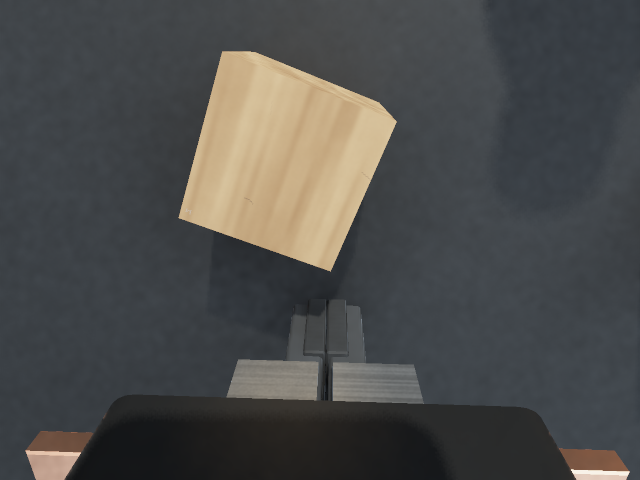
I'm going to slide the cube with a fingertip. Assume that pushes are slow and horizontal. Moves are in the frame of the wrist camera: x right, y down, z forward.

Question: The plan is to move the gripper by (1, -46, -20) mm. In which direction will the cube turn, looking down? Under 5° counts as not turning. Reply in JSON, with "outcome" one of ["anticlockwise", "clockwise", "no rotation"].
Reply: {"outcome": "anticlockwise"}

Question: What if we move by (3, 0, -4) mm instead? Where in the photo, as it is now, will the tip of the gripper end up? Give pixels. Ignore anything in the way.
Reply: (336, 327)
